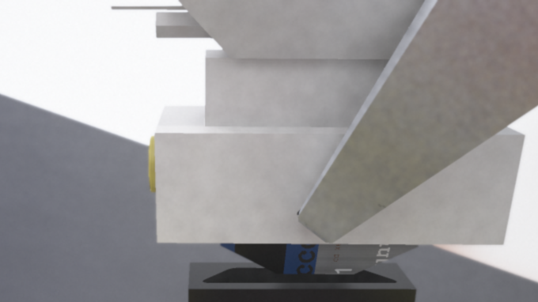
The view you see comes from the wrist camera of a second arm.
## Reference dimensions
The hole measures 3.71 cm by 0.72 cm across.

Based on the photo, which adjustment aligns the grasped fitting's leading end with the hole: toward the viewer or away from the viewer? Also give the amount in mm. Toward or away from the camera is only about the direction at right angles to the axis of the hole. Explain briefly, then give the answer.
Leading end at (313, 271), hole at (297, 275)
Gap along the axis ≈ 1.6 mm
Pushed straight in, it lands at (313, 278)
Its miss has a component of 2.3 px toward the viewer
Scale that way ≈ 2.09 px/mm
Offset = 2.3 / 2.09 = 1.1 mm
Final answer: 1.1 mm away
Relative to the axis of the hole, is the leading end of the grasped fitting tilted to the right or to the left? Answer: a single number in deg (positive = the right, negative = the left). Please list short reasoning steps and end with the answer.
Leading end at (313, 271)
30 mm back along its center line: (325, 115)
If it were straight, that would be at (324, 114)
The difference has a component of 1.8 px to the right
At about 5.81 px/mm, that's 1.8 / 5.81 = 0.3 mm
Its tail end leans asin(0.3 / 30) = 1° that way, so its leading end points to the left
Final answer: -1
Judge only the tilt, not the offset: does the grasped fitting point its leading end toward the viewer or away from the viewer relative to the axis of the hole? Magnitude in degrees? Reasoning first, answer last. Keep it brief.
If it were straight, the grasped fitting would be seen about 67° from end-on
It's seen about 65° from end-on
Its tail end leans 67 - 65 = 2° toward the viewer, so its leading end points away from the viewer
Final answer: 2° away
